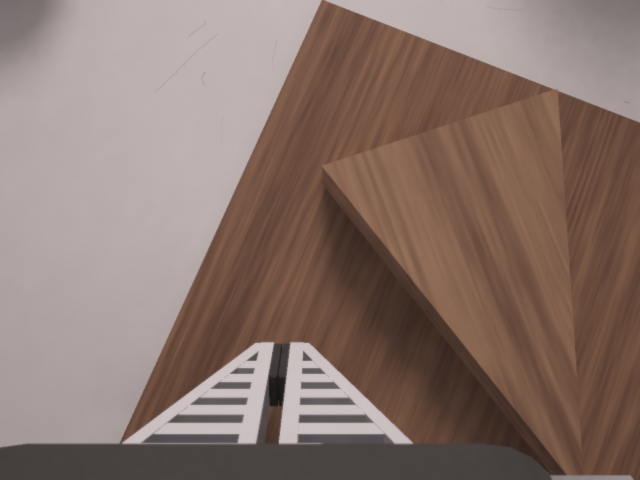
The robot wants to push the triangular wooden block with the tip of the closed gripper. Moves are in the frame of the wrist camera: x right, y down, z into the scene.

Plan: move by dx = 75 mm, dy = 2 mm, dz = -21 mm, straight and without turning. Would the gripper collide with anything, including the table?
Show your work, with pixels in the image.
Path of the gripper's tip: (282, 357) to (612, 386)
Height above the table: 10 mm to 31 mm
Nothing is in the way.
Answer: No.
